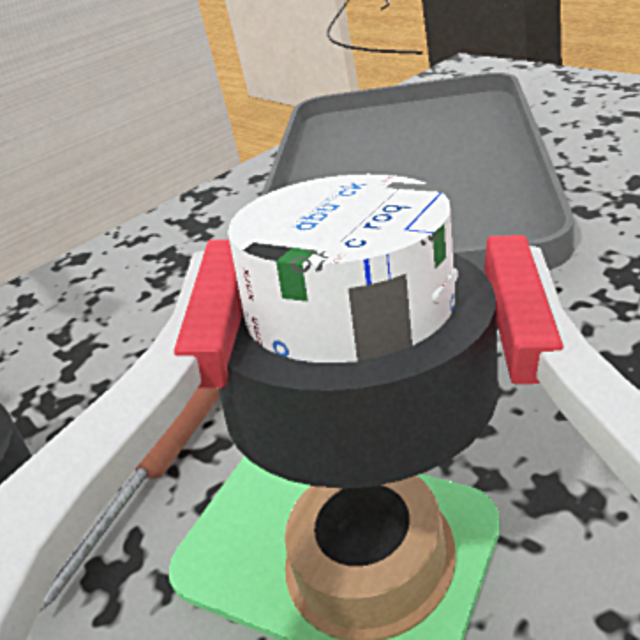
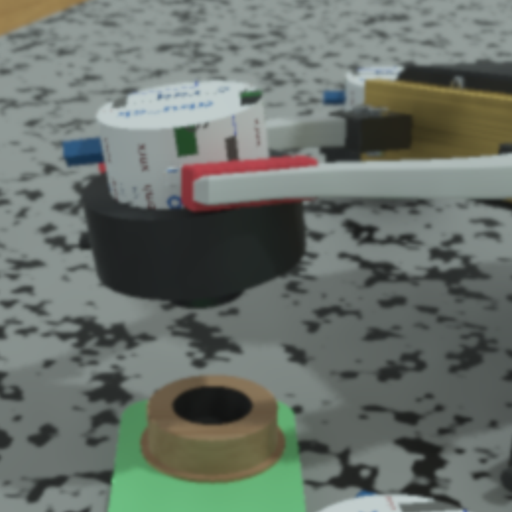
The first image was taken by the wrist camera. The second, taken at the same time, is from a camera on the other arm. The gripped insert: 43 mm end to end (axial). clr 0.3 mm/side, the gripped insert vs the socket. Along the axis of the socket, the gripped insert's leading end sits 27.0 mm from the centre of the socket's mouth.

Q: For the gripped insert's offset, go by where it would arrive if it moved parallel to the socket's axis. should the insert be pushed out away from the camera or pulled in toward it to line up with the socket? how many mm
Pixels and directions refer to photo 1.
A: pushed out away from the camera, 2.2 mm
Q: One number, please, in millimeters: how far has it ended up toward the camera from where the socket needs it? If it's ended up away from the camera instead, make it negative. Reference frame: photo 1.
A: +2.2 mm
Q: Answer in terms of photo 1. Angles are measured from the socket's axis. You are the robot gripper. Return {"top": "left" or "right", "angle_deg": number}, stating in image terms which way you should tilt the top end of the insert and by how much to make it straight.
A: {"top": "left", "angle_deg": 4}
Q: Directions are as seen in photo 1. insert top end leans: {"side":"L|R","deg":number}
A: {"side":"R","deg":4}
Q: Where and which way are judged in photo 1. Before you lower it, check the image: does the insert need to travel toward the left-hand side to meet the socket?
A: Yes
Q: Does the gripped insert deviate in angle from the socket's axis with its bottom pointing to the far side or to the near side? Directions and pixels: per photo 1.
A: near side
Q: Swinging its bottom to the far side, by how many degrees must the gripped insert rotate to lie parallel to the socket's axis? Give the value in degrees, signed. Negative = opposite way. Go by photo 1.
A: 5
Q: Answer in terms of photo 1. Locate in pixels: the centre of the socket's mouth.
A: (361, 522)
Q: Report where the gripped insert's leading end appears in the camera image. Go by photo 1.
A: (365, 428)
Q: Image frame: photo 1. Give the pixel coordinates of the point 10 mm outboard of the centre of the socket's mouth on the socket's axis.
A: (353, 488)
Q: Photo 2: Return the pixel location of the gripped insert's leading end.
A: (206, 292)
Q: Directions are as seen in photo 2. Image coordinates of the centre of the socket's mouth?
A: (212, 404)
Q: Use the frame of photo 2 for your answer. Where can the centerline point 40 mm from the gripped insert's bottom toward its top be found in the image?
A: (181, 117)
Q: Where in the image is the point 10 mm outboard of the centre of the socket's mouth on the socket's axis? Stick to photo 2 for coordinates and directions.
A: (211, 368)
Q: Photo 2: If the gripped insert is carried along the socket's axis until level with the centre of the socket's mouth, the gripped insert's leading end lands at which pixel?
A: (208, 394)
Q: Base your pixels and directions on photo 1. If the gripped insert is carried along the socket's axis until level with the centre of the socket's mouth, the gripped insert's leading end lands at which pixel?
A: (386, 525)
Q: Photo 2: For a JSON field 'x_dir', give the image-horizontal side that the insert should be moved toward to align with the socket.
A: right
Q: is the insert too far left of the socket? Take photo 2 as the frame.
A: yes
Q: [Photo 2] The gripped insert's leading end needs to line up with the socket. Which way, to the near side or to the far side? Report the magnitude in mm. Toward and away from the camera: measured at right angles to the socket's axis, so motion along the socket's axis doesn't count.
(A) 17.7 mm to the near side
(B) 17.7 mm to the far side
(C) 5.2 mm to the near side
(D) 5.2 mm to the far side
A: C
